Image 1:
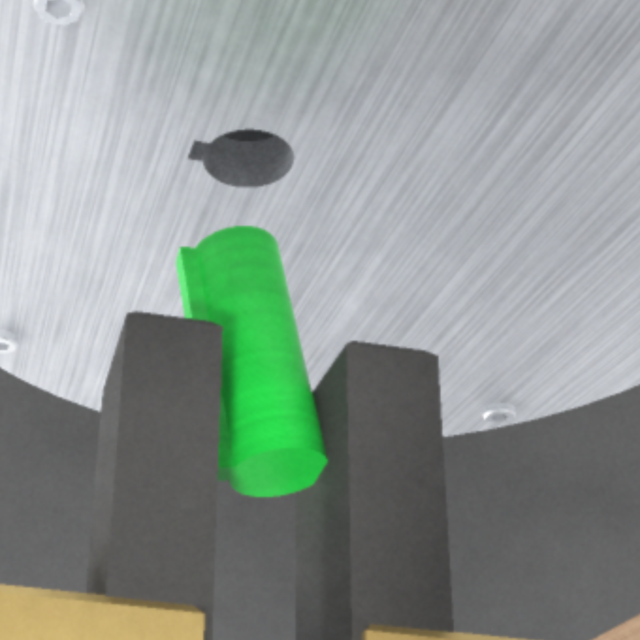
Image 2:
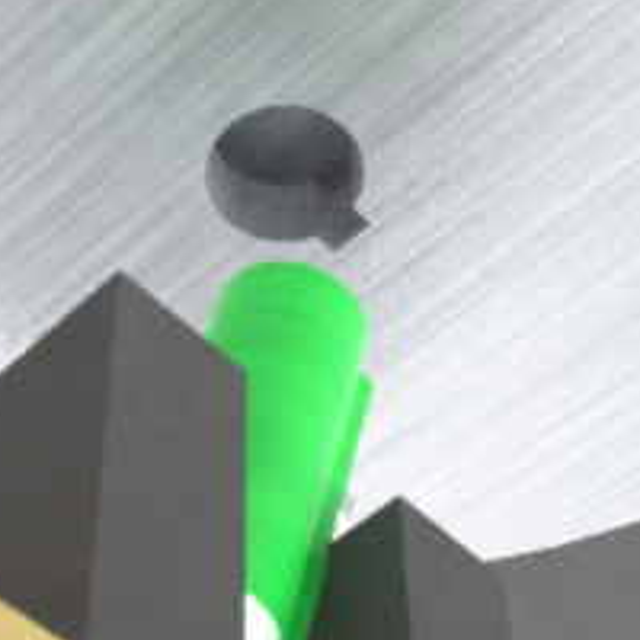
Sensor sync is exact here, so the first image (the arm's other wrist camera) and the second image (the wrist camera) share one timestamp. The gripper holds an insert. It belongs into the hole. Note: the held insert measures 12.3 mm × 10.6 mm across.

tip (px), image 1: [234, 255]
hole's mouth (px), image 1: [248, 159]
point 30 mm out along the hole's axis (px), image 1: [243, 369]
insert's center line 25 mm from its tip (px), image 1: [270, 434]
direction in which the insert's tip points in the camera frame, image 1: [-0.11, -0.85, 0.51]
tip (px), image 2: [291, 326]
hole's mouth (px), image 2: [284, 175]
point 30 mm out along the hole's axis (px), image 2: [287, 445]
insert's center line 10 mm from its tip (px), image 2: [260, 418]
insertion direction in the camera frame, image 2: [0.00, -0.71, 0.70]
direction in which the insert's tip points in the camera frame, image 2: [0.21, -0.69, 0.69]
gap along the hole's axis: 15.4 mm
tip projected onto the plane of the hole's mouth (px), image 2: [289, 198]
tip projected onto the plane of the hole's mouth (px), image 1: [237, 151]
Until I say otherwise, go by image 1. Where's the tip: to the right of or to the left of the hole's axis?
left
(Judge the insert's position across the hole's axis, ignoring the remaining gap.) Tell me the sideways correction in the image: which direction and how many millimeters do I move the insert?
Right, 1.3 mm
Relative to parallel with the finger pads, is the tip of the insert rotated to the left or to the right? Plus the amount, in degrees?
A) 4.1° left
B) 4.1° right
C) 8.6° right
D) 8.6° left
D
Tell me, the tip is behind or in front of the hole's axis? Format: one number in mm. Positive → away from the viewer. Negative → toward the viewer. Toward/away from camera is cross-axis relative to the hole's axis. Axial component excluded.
-1.5
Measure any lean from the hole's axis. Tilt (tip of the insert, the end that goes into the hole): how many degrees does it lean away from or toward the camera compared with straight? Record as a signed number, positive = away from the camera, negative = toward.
5.8°
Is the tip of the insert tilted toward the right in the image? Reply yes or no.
no
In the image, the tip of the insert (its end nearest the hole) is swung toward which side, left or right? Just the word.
left
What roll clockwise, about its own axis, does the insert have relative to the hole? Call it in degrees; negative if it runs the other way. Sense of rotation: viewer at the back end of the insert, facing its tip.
-1.5
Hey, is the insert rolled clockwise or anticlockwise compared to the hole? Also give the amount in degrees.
anticlockwise, 1.5°
